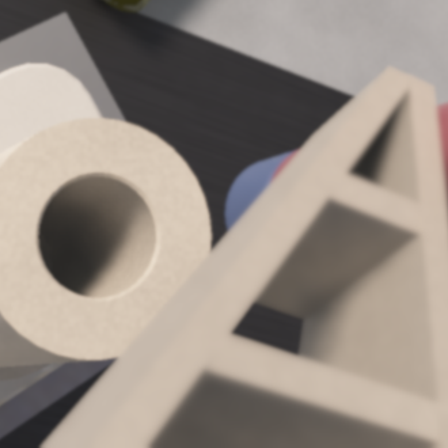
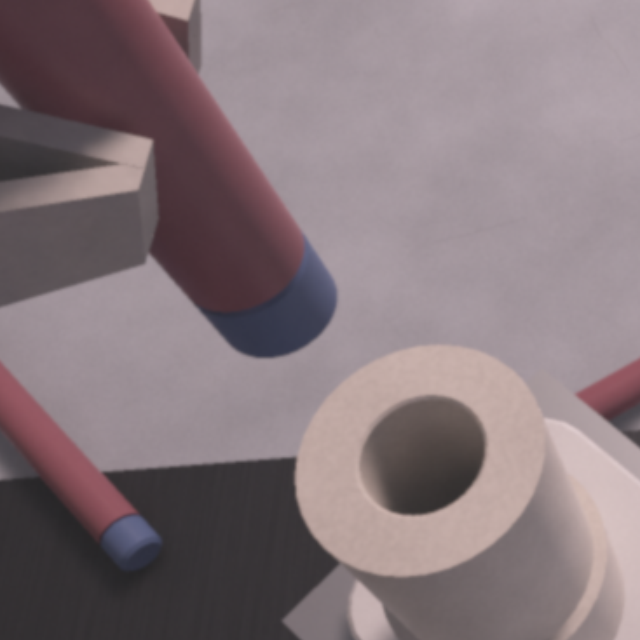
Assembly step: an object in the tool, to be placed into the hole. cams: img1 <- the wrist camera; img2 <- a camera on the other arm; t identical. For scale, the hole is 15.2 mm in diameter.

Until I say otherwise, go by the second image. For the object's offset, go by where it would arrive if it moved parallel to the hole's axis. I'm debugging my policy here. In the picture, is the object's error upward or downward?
Downward
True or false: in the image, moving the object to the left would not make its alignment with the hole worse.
False
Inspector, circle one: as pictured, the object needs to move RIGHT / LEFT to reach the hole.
Right
